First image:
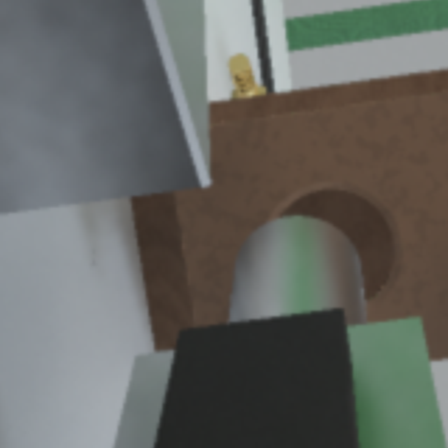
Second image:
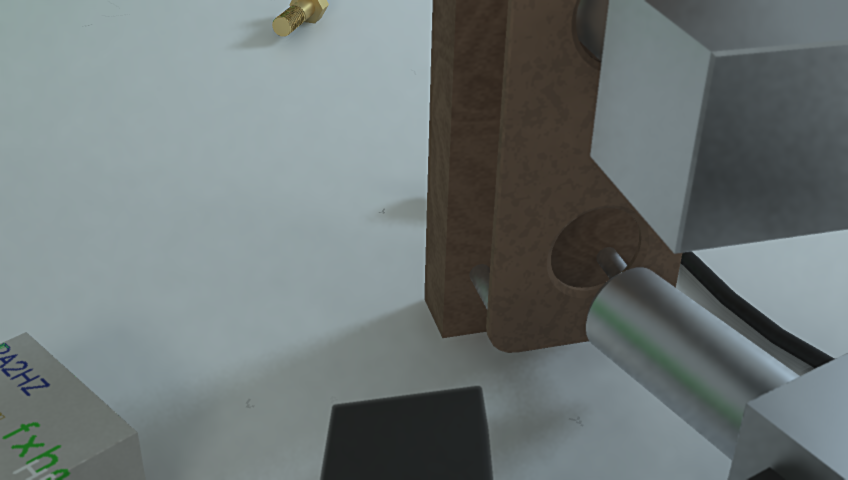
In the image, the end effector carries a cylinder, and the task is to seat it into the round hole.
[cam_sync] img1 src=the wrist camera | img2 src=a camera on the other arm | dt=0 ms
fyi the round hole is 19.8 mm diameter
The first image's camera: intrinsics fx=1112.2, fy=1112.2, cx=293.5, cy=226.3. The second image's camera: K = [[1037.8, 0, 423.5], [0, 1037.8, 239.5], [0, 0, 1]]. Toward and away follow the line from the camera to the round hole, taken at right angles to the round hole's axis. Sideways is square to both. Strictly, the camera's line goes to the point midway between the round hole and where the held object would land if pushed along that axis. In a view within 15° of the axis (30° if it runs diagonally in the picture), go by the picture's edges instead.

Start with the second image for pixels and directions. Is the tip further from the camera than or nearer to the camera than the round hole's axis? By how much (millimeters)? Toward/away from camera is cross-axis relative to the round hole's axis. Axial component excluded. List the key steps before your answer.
Tip at (616, 303), round hole at (598, 252)
Gap along the axis ≈ 10.9 mm
Pushed straight in, it lands at (594, 273)
Its miss has a component of 13.9 px further from the camera
Scale that way ≈ 3.67 px/mm
Offset = 13.9 / 3.67 = 3.8 mm
Final answer: 3.8 mm further

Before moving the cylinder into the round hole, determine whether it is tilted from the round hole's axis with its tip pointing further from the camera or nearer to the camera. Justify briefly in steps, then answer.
If it were straight, the cylinder would be seen about 44° from end-on
It's seen about 55° from end-on
Its back end leans 55 - 44 = 11° further from the camera, so its tip points nearer to the camera
Final answer: nearer

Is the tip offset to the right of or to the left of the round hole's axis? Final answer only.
left

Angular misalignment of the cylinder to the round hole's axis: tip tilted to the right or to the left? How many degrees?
14 degrees left

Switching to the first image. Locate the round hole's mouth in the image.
(331, 252)

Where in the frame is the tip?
(297, 267)

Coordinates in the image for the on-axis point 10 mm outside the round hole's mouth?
(330, 264)

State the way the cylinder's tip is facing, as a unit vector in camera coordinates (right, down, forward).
[0.00, -0.43, 0.91]

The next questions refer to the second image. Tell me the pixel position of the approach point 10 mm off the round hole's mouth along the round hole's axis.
(618, 280)

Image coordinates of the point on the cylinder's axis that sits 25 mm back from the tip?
(708, 374)

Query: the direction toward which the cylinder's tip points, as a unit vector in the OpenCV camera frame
[-0.53, -0.47, 0.71]

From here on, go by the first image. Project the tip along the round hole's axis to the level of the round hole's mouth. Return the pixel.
(299, 254)
